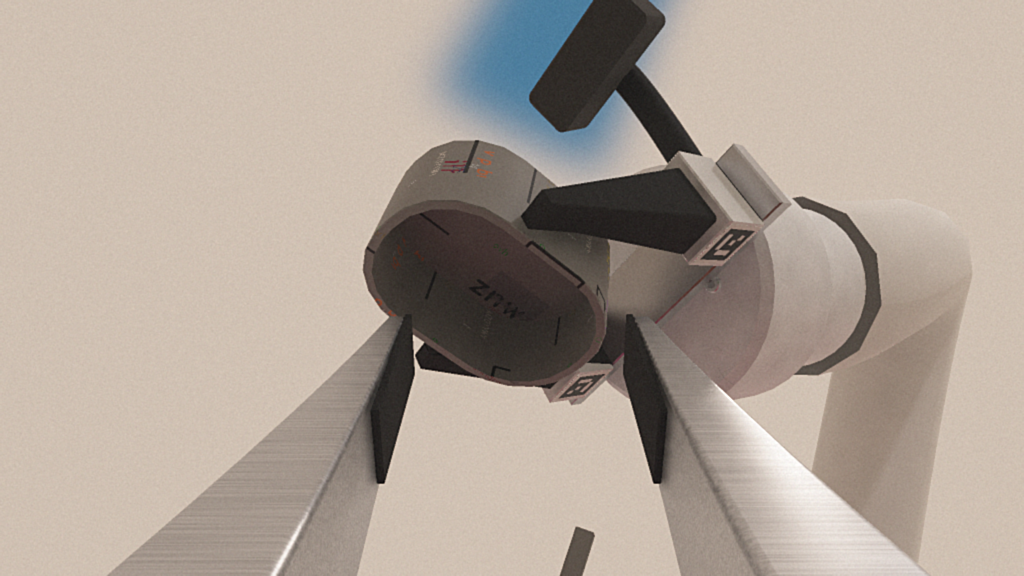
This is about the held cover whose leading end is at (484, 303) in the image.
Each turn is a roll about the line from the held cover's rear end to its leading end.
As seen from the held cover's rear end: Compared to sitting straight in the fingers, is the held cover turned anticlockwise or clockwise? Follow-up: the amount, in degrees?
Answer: anticlockwise, 8 deg

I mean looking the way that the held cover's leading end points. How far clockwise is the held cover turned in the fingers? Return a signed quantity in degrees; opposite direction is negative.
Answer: -8
